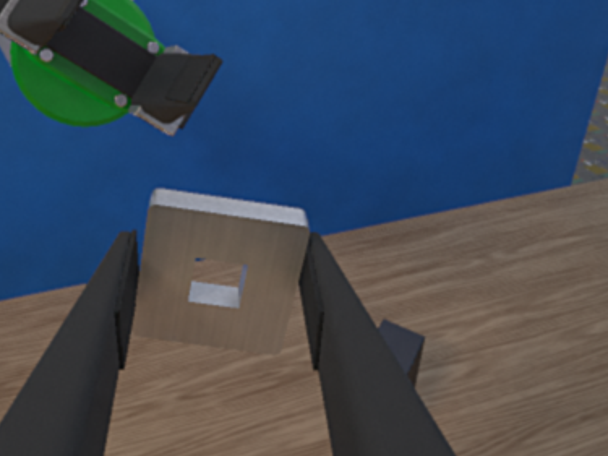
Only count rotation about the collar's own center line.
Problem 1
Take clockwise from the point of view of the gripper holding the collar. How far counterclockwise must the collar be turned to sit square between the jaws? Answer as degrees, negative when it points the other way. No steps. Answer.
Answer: 9
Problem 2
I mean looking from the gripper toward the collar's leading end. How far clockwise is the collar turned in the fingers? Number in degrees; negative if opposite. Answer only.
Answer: 9
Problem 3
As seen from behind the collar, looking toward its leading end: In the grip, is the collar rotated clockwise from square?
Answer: Yes
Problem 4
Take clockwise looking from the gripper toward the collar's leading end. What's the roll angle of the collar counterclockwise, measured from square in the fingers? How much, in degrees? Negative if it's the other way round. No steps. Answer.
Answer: -9
